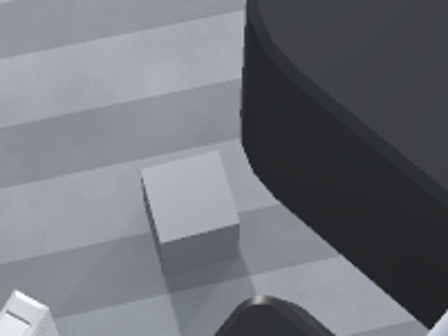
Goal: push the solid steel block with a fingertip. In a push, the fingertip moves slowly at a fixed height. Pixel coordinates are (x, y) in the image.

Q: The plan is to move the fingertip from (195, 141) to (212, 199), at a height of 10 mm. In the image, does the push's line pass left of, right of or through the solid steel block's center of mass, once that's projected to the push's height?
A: Right of it

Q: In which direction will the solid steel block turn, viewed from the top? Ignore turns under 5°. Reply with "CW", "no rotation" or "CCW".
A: CW
